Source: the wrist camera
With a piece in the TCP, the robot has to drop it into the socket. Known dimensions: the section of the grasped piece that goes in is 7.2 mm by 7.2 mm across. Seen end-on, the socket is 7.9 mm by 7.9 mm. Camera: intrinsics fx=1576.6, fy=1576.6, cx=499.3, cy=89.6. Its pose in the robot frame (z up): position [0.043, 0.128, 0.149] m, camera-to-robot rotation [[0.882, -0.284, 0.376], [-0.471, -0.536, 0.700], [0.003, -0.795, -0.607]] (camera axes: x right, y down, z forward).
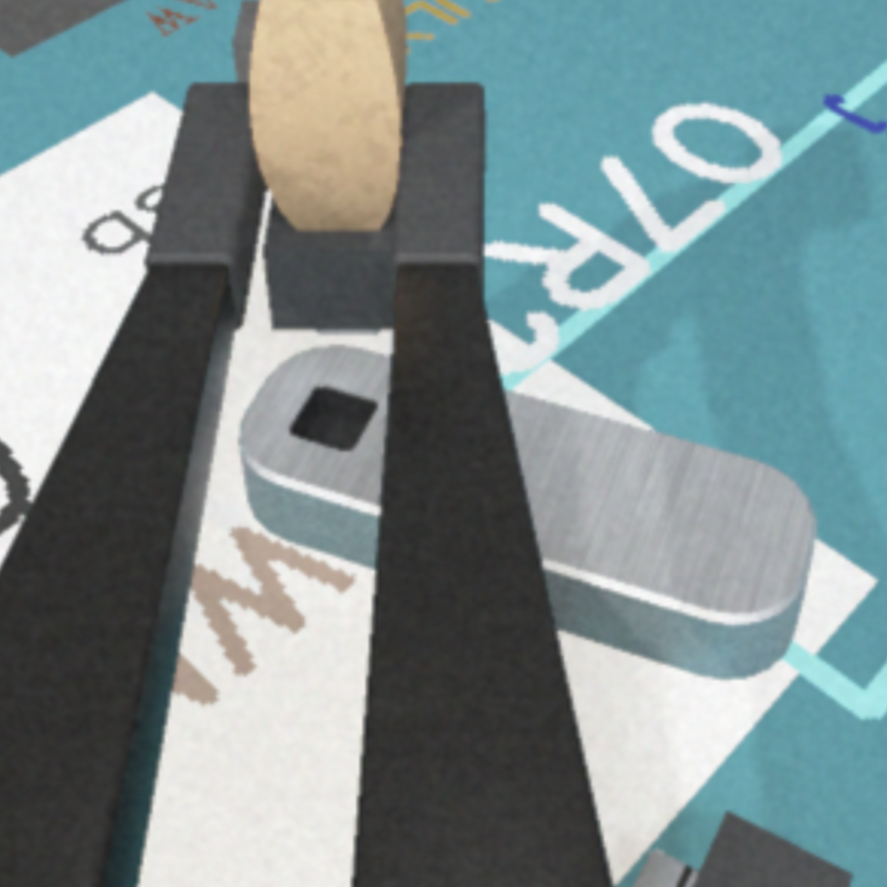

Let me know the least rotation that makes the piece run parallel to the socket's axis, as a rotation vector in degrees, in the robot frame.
[0, 0, 0]
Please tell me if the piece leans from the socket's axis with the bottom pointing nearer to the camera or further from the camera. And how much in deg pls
0 deg
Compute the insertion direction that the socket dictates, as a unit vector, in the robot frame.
[0.00, 0.00, -1.00]
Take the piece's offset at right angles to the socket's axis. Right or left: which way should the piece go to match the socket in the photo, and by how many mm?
Left, 2.8 mm
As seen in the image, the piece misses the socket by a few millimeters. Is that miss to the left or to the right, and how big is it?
To the right, 2.8 mm
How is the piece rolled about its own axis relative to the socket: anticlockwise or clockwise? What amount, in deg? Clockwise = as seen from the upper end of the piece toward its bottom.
21 deg anticlockwise
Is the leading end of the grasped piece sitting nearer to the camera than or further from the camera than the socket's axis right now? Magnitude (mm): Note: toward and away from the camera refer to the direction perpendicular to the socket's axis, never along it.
3.0 mm further
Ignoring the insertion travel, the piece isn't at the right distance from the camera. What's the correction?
Bring it closer to the camera.
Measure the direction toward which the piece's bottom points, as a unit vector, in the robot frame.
[0.00, 0.00, -1.00]
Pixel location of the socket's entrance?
[333, 417]
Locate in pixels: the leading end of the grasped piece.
[350, 312]
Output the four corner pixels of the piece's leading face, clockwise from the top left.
[321, 289], [385, 289], [381, 336], [315, 336]
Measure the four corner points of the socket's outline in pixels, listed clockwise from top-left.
[317, 383], [379, 402], [350, 452], [286, 433]
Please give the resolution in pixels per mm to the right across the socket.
8.9
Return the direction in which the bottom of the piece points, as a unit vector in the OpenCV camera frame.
[0.00, 0.79, 0.61]
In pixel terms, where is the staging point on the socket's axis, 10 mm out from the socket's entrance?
[328, 356]
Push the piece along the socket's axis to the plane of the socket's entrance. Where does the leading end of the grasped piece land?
[357, 395]
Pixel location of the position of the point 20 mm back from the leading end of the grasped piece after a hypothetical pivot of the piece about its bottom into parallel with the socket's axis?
[340, 174]
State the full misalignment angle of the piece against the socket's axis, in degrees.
0
